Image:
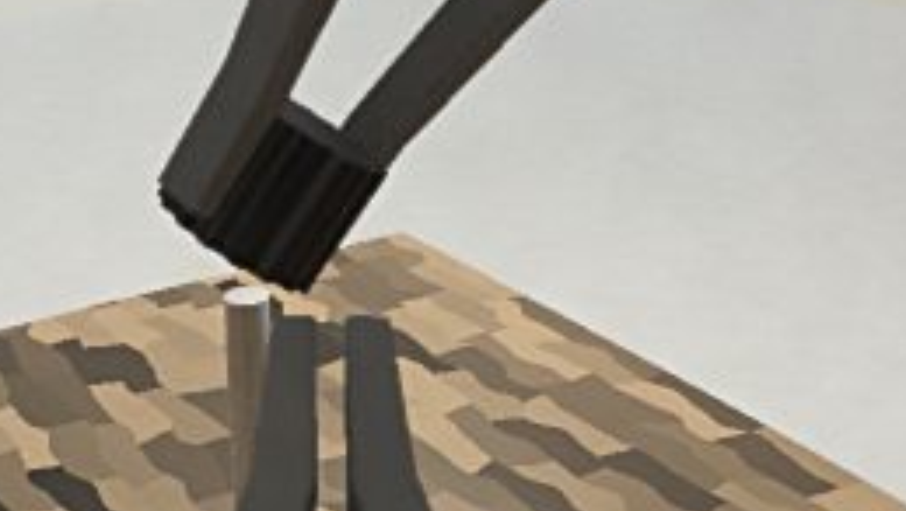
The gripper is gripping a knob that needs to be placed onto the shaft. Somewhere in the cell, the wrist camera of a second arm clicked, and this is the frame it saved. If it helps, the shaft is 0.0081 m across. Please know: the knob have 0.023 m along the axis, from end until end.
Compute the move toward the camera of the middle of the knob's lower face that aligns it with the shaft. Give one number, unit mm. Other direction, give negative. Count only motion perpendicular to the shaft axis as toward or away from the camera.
-10.4
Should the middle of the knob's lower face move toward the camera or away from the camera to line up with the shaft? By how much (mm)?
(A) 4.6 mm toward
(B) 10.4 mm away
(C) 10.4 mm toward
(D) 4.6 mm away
B
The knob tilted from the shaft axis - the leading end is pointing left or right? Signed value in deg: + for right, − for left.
-35
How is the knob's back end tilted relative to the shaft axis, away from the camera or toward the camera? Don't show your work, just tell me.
Away
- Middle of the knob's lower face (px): (234, 240)
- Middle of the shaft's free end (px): (246, 295)
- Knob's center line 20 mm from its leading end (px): (301, 139)
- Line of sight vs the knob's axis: 77°
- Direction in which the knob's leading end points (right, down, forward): [-0.55, 0.78, 0.30]
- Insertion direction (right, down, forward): [0.02, 0.89, 0.46]
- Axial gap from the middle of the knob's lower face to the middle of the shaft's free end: 14.4 mm
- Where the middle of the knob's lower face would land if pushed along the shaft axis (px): (238, 319)
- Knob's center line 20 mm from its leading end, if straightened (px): (229, 123)
